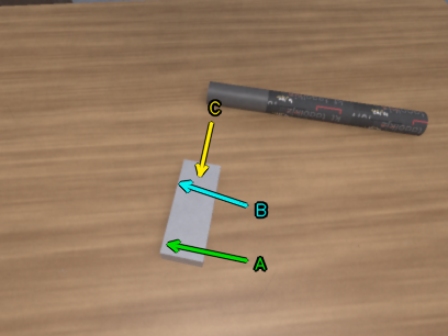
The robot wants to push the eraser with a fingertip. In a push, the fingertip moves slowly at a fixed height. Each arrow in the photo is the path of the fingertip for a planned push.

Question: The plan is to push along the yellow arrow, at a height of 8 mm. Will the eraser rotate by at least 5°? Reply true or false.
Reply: false
